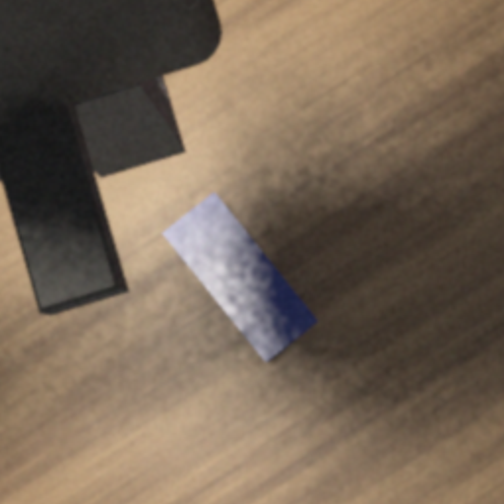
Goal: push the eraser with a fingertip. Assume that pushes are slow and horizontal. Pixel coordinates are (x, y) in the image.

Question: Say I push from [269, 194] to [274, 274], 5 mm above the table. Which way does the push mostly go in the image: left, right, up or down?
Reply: down

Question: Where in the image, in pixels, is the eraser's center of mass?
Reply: [241, 278]

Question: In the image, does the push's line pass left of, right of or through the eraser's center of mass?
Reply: Right of it

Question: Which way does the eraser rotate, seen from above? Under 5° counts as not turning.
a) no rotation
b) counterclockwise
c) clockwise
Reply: c
